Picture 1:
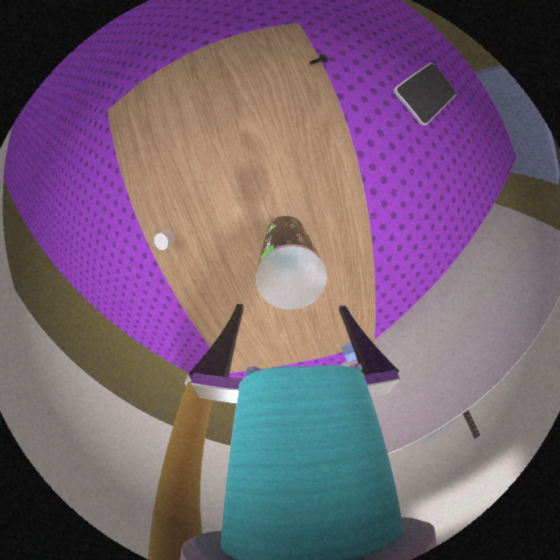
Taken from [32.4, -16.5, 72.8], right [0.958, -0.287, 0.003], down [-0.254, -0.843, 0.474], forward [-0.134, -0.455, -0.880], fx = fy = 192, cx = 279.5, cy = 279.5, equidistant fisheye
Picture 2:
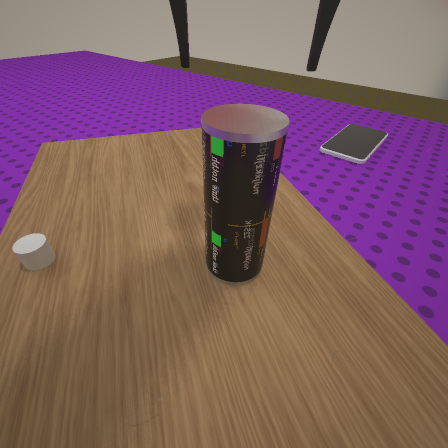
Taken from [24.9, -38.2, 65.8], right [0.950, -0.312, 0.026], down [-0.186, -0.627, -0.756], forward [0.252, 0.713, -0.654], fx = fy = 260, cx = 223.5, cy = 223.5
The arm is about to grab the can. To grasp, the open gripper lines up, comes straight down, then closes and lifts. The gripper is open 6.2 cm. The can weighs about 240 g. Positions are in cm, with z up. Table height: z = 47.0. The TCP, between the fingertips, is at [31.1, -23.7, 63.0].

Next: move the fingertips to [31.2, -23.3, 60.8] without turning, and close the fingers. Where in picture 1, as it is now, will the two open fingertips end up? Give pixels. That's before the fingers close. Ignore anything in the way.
[247, 283] and [332, 285]

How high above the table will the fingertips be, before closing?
13.8 cm

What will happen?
The fingers miss it, and close on air.

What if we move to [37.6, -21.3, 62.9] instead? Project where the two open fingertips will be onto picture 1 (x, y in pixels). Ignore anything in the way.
[339, 242] and [422, 251]

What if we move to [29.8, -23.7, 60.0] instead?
[234, 287] and [313, 288]

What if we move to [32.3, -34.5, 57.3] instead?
[296, 345] and [345, 343]

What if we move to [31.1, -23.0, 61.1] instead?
[244, 282] and [331, 284]

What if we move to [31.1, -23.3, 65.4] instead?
[234, 327] and [349, 328]

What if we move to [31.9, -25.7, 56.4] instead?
[269, 280] and [332, 281]

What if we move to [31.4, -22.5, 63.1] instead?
[240, 289] and [342, 291]

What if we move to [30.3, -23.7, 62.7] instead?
[233, 305] and [326, 307]
